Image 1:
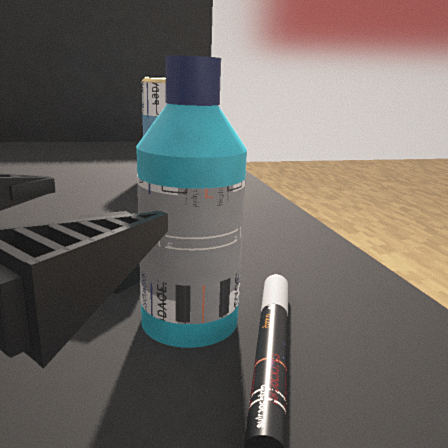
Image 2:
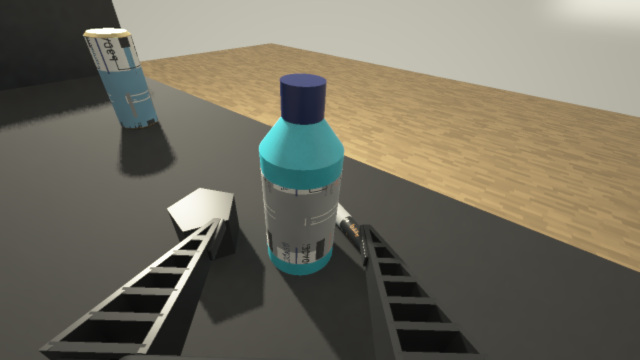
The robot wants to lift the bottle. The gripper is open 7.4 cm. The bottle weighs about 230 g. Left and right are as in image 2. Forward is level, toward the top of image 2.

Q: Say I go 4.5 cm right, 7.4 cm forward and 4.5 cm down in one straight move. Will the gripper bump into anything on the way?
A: Yes.
